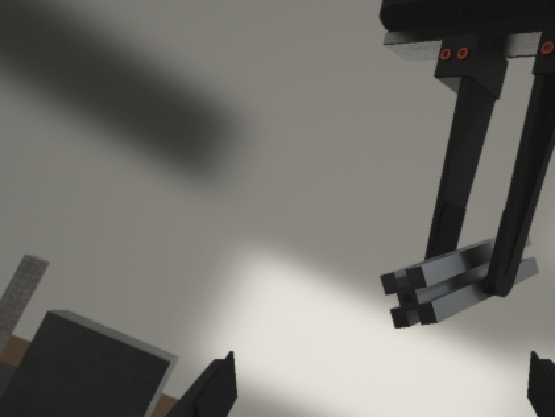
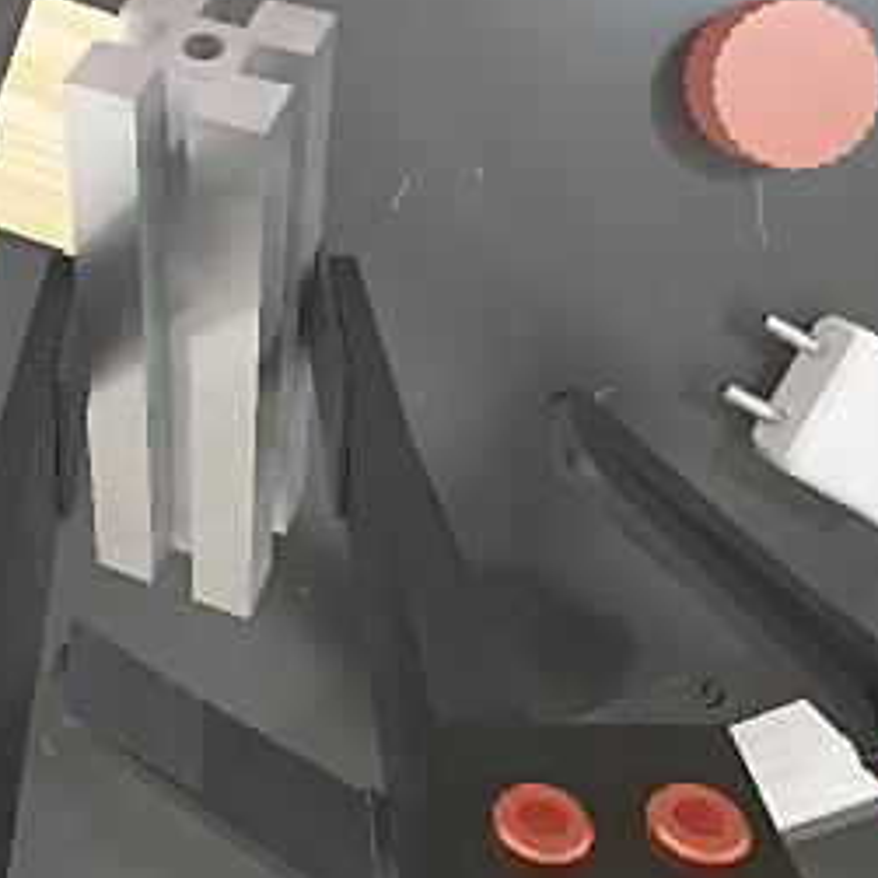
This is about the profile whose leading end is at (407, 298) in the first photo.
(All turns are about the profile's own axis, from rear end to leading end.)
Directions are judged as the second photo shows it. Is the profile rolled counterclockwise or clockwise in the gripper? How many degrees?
22° clockwise
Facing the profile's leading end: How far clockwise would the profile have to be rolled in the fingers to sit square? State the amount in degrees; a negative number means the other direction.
22
